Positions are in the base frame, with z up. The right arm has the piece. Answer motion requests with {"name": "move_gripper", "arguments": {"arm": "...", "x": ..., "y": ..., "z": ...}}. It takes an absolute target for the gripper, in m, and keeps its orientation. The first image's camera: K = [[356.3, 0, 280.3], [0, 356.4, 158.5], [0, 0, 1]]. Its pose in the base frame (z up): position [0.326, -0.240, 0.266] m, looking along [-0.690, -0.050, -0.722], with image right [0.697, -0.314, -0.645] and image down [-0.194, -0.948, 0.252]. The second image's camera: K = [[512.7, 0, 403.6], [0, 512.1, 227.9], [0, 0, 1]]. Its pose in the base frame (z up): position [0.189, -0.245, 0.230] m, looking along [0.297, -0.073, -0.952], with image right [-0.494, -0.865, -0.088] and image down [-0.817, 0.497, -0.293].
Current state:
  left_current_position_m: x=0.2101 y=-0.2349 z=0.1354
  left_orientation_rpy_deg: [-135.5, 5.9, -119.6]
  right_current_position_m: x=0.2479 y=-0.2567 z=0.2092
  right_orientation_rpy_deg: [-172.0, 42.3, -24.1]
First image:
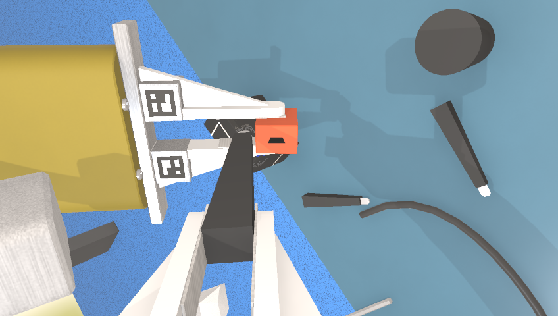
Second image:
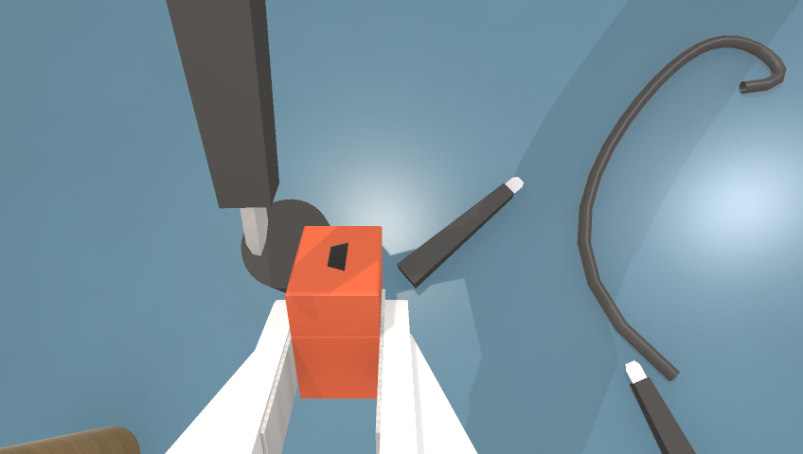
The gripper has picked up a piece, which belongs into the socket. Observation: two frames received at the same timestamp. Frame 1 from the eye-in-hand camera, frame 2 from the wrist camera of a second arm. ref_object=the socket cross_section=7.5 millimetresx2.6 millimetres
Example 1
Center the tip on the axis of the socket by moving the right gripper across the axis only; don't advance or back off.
{"name": "move_gripper", "arguments": {"arm": "right", "x": 0.2528, "y": -0.2682, "z": 0.2001}}
